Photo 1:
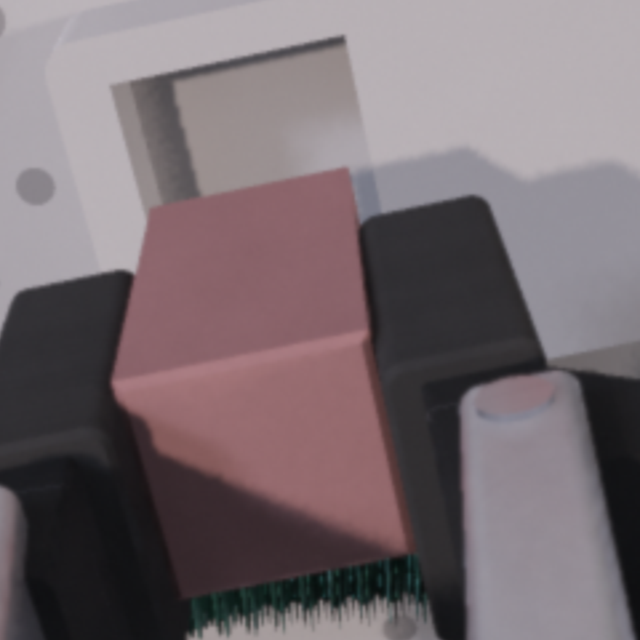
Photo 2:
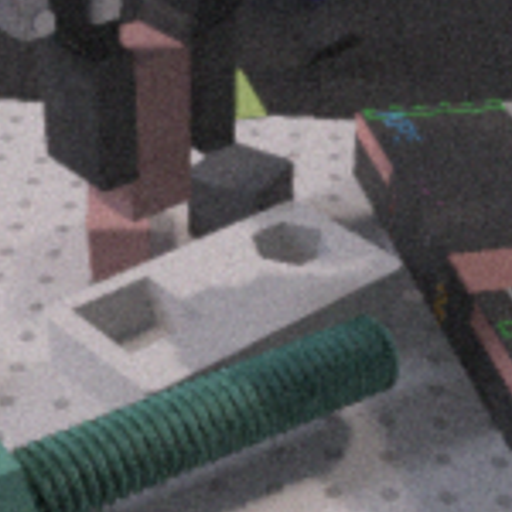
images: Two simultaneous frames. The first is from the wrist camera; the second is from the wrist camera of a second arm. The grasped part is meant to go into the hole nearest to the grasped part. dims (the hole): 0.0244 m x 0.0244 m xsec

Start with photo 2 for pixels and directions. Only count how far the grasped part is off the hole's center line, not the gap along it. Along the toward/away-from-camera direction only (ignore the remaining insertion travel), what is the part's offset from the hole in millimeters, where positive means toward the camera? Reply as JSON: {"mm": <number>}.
{"mm": -1}
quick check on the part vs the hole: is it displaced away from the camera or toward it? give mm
away from the camera, 1 mm
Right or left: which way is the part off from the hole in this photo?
It's off to the right.
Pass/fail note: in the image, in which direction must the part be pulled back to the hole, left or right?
Left
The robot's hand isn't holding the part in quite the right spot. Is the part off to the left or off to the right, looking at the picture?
It's off to the right.
